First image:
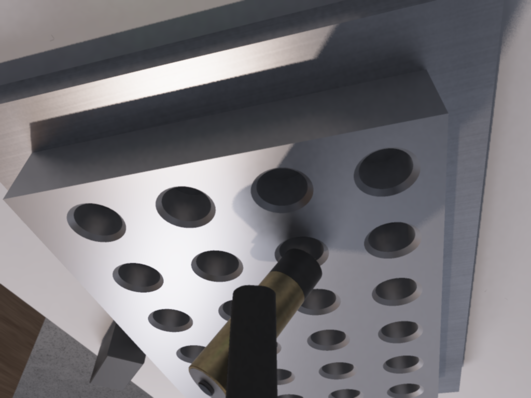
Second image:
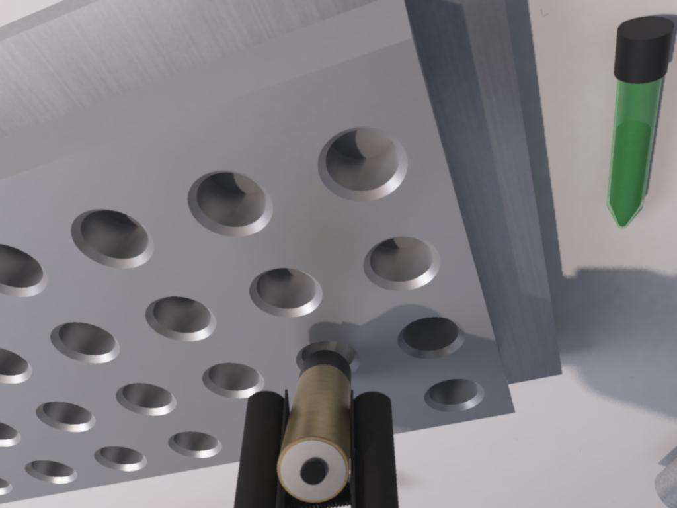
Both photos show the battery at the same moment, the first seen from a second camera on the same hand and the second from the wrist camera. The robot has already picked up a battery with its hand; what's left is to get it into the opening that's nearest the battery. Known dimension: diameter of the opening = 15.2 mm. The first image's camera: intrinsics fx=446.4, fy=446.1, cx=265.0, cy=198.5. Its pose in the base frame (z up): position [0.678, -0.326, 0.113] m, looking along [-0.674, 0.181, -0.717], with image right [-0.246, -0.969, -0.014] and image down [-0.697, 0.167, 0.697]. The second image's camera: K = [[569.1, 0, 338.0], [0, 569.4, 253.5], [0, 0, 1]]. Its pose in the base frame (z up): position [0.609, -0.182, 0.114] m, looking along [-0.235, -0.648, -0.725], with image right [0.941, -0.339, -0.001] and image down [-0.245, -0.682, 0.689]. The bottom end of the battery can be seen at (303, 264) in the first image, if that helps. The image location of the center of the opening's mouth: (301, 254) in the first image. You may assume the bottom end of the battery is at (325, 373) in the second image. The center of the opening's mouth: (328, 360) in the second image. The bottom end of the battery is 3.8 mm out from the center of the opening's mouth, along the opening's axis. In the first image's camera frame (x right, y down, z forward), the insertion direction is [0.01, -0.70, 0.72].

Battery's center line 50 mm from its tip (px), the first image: (207, 386)
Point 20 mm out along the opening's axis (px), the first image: (304, 305)
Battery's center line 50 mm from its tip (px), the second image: (313, 470)
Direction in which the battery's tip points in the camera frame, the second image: [0.03, -0.17, 0.98]
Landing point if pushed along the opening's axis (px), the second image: (326, 362)
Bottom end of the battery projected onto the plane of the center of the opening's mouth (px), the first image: (303, 255)
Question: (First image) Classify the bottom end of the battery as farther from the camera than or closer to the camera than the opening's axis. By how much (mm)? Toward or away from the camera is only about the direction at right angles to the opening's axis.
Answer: Farther, 1 mm
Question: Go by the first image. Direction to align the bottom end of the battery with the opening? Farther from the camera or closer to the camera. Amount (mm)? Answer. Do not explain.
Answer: Closer, 1 mm
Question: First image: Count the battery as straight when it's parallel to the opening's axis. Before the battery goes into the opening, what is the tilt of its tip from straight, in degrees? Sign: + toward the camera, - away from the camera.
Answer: -5.4°
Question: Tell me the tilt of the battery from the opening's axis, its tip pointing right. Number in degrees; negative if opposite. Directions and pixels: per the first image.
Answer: +33.2
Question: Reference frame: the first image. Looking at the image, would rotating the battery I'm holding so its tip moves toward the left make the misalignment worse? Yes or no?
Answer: No
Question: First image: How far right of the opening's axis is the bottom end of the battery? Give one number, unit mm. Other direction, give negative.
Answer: +1
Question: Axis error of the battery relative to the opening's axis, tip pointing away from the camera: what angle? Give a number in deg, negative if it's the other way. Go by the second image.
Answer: +33.5
